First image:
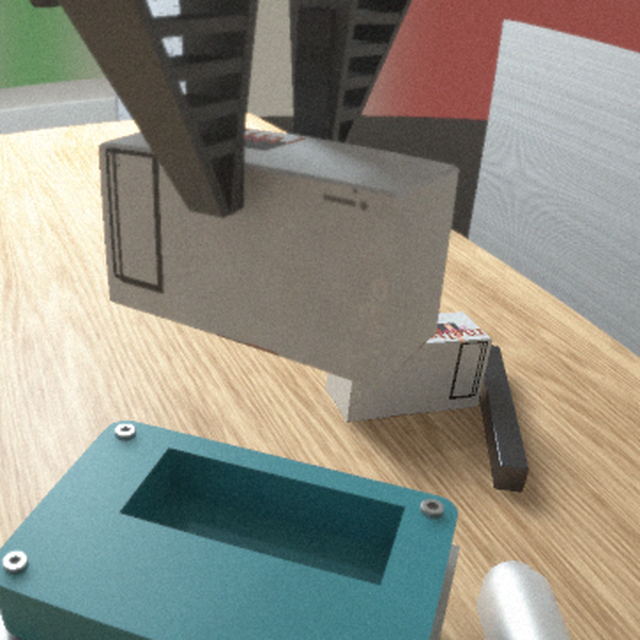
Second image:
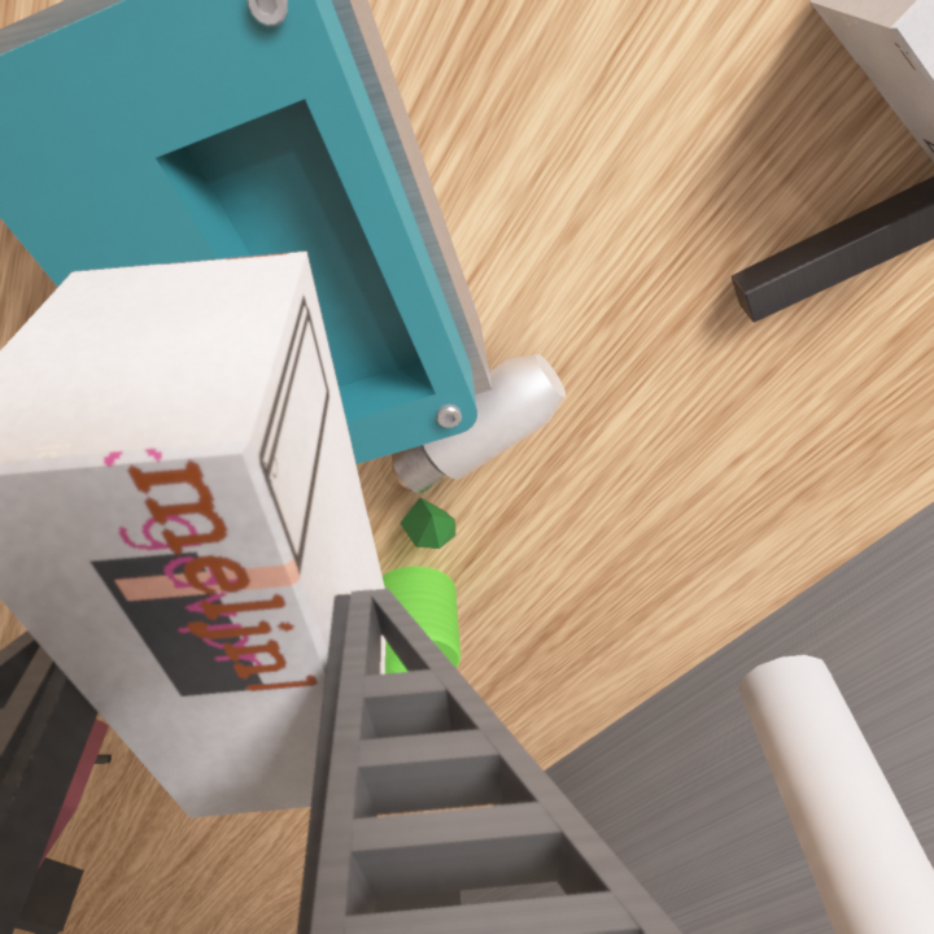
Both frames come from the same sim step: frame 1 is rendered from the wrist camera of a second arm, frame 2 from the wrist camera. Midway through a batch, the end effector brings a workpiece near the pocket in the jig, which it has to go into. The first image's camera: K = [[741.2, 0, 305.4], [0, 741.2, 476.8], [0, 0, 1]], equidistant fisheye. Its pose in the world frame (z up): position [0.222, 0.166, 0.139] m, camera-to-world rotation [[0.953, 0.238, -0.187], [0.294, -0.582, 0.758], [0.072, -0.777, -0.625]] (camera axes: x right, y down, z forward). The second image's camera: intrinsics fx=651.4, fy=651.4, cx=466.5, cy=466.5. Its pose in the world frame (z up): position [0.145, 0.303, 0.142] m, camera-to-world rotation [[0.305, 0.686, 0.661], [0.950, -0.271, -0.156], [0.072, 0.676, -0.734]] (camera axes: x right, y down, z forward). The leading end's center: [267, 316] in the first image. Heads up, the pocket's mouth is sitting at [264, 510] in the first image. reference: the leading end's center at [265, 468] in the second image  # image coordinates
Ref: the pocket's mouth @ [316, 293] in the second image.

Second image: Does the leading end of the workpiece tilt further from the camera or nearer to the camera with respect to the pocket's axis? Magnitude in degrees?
1° further

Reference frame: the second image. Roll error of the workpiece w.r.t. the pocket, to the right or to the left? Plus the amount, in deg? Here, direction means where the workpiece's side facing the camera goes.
14° right

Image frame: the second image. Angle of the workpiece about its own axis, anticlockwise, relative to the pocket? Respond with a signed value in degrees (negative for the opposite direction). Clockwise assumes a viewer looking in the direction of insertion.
-14

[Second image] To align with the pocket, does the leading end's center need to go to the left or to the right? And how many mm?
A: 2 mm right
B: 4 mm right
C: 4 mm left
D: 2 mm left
A

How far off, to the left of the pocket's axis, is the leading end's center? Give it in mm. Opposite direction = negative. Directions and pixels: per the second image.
2
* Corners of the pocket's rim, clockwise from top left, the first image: [168, 447], [405, 506], [380, 585], [118, 512]
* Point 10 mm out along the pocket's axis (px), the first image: [266, 470]
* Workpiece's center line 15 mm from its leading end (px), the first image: [268, 229]
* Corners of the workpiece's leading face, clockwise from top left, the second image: [83, 274], [302, 255], [382, 593], [241, 605]
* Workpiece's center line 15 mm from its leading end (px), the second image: [239, 568]
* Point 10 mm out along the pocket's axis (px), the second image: [309, 324]
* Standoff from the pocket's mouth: 43 mm
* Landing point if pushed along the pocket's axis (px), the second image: [305, 292]
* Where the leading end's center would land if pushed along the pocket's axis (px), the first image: [258, 514]

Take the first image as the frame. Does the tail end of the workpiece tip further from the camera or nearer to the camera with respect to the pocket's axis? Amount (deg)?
1° further
